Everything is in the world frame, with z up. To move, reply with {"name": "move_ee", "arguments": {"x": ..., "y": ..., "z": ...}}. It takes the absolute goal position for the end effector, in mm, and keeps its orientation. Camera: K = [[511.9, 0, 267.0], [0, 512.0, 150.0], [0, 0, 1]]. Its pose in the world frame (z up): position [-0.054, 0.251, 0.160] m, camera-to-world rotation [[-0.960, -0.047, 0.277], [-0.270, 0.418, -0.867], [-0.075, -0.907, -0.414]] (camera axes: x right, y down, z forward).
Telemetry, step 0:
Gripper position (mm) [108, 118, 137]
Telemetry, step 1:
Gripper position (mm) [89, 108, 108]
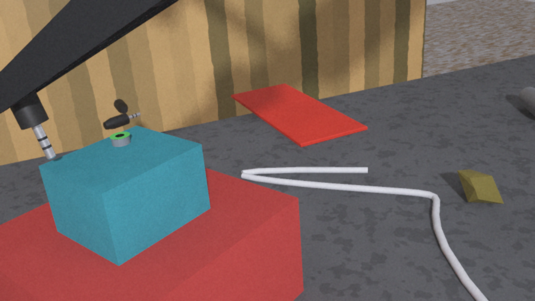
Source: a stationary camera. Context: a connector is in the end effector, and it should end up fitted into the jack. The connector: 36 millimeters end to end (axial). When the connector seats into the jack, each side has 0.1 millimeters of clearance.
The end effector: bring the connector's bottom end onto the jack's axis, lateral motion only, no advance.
{"name": "move_ee", "arguments": {"x": 75, "y": 84, "z": 108}}

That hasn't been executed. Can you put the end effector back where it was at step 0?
{"name": "move_ee", "arguments": {"x": 108, "y": 118, "z": 137}}

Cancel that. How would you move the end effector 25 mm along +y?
{"name": "move_ee", "arguments": {"x": 89, "y": 133, "z": 108}}
